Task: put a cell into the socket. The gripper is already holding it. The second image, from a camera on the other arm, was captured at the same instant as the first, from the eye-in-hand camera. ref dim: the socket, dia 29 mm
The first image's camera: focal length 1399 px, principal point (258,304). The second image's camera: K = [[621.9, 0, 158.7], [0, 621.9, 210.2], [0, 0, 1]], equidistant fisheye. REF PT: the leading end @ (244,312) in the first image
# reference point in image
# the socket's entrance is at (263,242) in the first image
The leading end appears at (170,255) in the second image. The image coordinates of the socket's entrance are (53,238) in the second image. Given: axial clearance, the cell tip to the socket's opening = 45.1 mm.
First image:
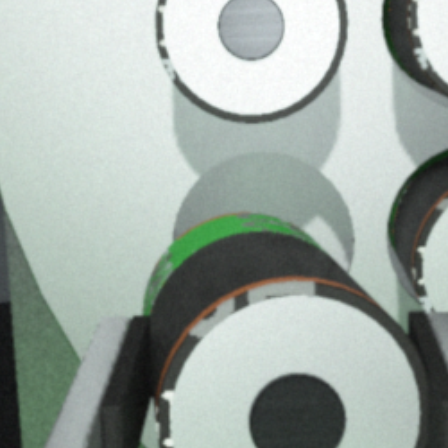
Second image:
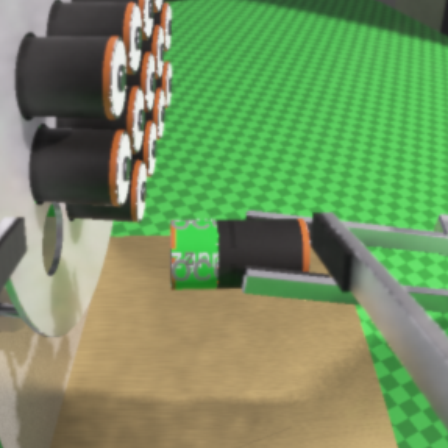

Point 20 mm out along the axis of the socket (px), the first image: (262,264)
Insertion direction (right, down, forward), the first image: [0.01, -0.20, 0.98]
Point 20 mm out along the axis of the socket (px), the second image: (104,242)
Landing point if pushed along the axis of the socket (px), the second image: (52,246)
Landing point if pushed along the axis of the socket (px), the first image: (250,254)

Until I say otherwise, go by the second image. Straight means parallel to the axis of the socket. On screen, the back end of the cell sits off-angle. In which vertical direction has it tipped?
Up

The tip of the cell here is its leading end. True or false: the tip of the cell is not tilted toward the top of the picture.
True

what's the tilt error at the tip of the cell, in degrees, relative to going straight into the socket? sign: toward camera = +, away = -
+5°

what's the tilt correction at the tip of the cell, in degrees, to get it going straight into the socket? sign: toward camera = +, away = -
-5°

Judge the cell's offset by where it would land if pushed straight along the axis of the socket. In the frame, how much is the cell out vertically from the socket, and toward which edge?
3 mm, toward the bottom edge

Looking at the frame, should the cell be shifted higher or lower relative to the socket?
Higher

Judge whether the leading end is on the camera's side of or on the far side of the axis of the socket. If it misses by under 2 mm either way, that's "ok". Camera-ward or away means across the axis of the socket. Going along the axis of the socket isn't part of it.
ok

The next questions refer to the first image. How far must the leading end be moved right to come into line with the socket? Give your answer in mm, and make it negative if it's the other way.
+2

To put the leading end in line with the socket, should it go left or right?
Right
